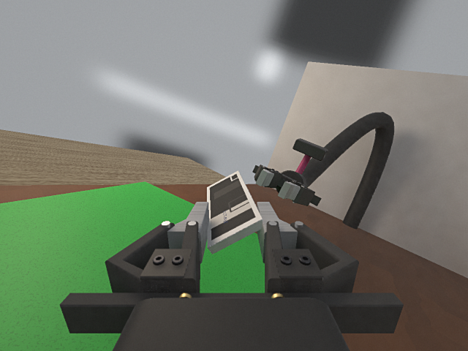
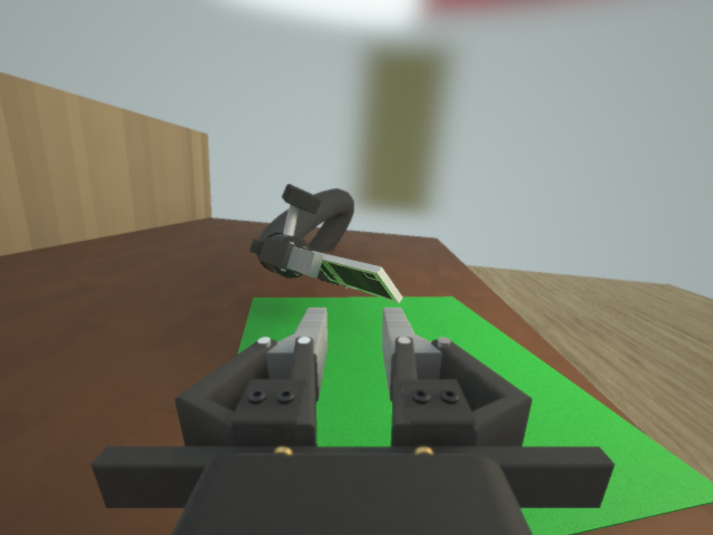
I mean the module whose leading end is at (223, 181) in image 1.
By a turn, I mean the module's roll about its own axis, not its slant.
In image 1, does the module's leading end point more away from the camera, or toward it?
away

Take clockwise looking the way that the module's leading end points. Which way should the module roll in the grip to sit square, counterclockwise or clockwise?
clockwise

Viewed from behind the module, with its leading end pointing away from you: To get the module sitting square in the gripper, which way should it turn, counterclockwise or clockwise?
clockwise
